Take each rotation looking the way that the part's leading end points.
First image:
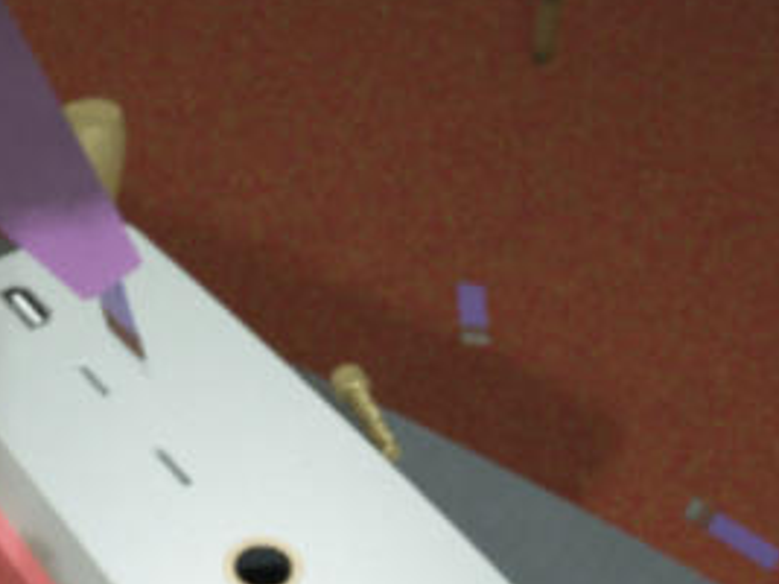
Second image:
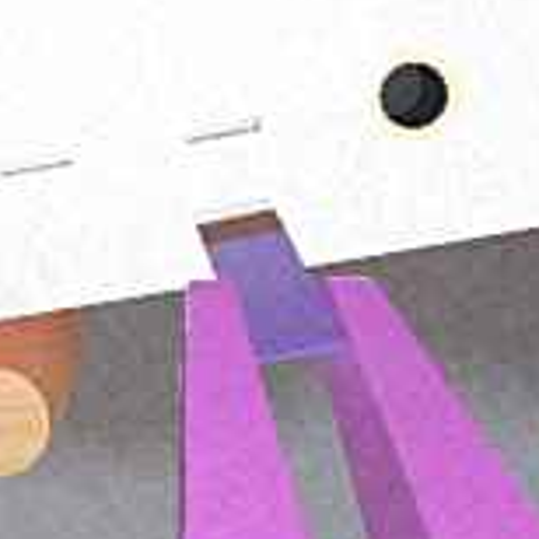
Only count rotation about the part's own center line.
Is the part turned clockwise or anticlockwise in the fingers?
anticlockwise
